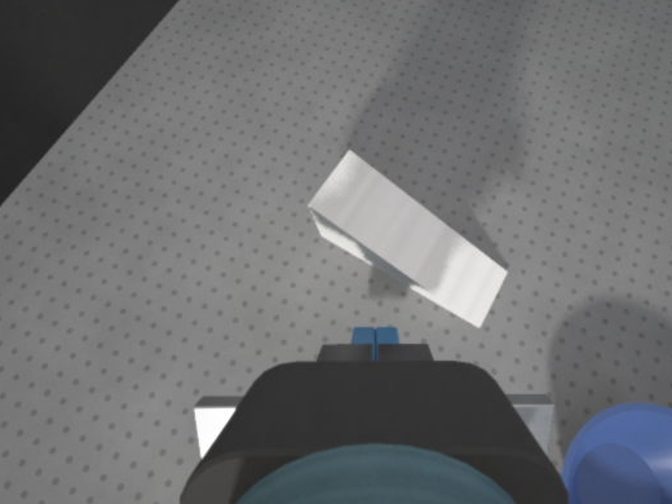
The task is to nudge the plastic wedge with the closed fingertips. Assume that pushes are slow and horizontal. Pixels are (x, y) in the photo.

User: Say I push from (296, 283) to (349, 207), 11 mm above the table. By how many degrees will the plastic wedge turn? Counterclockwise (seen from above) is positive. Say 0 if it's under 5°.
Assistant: -27
